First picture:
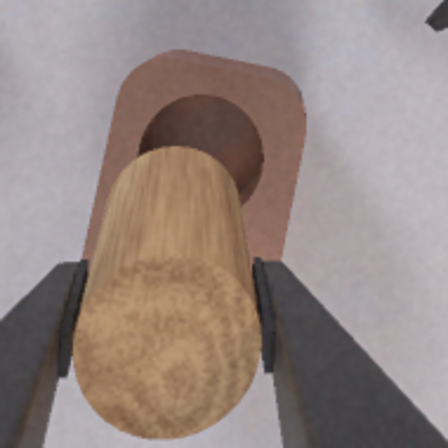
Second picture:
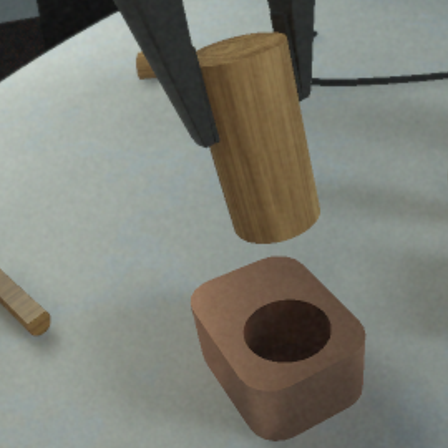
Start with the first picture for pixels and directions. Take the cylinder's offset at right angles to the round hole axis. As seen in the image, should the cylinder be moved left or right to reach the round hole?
Right
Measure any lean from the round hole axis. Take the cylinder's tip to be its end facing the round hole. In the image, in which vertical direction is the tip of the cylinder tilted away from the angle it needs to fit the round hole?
Up
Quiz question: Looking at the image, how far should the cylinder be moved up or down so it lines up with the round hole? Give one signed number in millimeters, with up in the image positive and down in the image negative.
+2 mm
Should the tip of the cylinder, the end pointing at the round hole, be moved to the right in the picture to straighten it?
Yes
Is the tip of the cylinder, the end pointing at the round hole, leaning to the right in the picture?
No
